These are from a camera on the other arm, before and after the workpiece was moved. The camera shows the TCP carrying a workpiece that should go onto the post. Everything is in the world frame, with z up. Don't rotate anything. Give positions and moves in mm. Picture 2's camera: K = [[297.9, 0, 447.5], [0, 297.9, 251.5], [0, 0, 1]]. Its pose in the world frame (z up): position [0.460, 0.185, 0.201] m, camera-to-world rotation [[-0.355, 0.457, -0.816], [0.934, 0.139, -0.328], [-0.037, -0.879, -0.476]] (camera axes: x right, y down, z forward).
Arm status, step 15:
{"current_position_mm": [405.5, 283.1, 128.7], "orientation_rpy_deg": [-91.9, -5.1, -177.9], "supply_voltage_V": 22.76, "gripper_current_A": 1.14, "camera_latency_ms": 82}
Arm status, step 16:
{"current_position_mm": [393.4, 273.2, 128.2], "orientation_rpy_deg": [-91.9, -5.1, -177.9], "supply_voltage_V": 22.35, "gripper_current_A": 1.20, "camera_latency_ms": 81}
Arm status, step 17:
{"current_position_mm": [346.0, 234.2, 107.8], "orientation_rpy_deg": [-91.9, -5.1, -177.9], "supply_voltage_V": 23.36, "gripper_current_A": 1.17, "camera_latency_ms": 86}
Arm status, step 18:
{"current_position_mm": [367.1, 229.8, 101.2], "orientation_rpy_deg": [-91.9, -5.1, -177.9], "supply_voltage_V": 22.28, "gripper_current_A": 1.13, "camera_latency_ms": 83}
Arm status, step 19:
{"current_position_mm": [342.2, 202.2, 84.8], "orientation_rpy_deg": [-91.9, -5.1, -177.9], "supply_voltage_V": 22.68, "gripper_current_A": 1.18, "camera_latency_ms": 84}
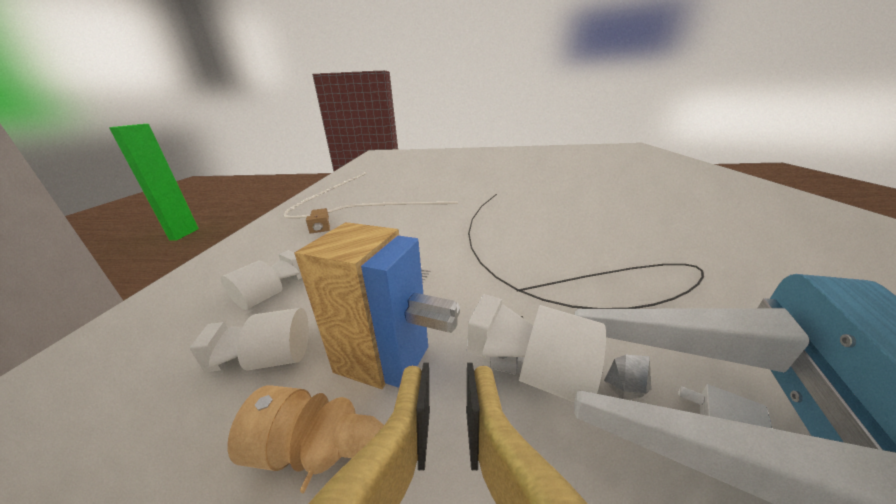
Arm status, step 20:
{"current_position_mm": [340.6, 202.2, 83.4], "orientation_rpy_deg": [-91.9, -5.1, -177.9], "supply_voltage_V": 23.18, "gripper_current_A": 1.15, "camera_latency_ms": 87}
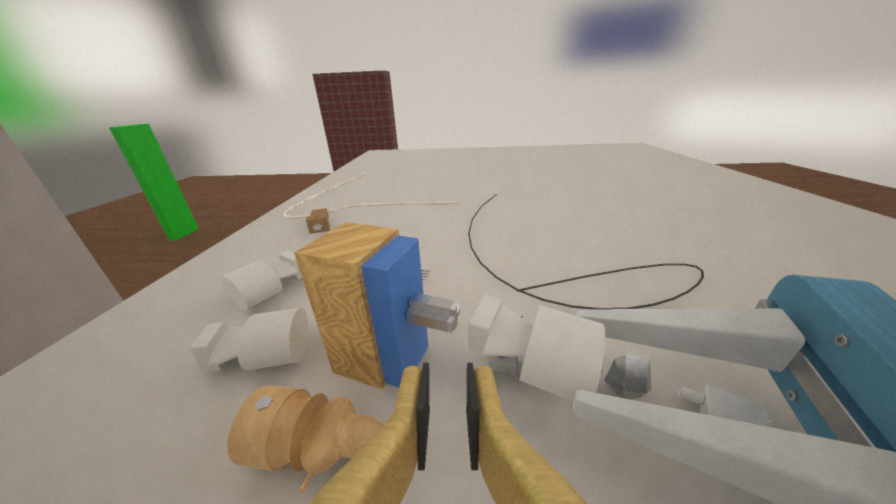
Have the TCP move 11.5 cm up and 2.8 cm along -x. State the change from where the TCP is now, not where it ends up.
[-28.0, 0.0, 115.0]
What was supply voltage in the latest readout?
23.18 V
